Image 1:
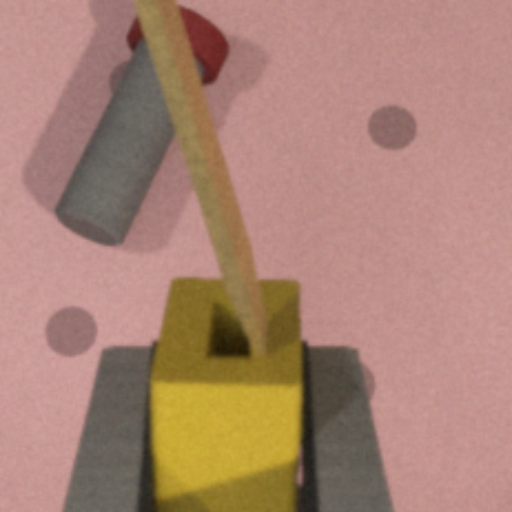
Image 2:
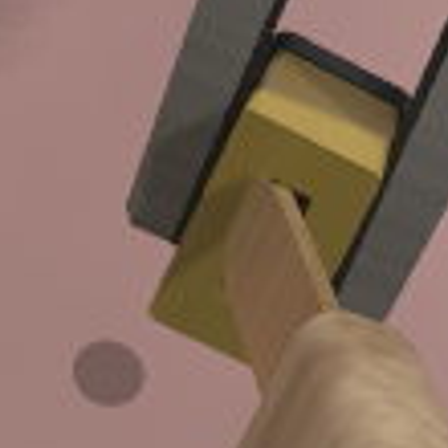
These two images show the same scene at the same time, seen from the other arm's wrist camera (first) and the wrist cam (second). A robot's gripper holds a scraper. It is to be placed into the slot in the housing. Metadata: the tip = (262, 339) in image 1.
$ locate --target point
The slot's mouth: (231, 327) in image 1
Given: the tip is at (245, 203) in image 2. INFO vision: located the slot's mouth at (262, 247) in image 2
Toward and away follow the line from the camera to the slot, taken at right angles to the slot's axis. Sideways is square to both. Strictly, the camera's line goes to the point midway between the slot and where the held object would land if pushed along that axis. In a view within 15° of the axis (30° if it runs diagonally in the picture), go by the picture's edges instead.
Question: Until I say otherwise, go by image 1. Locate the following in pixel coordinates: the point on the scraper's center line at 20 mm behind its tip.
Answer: (204, 155)
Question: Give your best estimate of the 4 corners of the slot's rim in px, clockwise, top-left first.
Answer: (213, 298), (253, 299), (250, 358), (205, 357)
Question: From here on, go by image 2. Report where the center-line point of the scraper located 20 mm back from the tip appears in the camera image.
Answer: (277, 290)
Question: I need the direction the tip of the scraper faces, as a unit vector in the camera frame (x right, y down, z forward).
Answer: [-0.21, -0.50, 0.84]
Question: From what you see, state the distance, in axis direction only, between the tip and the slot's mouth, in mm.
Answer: 0.3
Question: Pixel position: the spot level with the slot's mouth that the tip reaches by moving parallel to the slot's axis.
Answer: (245, 202)
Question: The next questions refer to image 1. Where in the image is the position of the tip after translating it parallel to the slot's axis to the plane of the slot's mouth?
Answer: (262, 343)
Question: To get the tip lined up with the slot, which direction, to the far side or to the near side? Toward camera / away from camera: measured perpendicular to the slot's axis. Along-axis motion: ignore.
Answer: Far side
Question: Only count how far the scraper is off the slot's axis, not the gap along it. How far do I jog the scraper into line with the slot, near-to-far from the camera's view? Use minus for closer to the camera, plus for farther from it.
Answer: +3.2 mm
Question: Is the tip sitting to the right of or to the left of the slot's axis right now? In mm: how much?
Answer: 3.1 mm right
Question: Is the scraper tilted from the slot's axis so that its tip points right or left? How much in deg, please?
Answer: 16° right
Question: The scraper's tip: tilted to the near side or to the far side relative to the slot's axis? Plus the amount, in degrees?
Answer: 1° to the far side
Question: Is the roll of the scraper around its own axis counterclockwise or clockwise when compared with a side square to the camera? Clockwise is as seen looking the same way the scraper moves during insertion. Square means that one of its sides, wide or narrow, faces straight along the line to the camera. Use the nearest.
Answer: Clockwise
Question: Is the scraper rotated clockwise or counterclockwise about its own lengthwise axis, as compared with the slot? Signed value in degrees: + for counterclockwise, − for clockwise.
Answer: 0
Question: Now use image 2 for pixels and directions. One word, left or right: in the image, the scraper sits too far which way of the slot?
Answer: left
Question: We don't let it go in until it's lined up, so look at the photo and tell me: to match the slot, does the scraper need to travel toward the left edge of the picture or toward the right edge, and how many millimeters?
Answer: Toward the right edge, 3.1 mm
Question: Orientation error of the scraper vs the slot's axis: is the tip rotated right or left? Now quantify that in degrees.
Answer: 16° left
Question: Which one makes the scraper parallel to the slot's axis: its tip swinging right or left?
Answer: Right
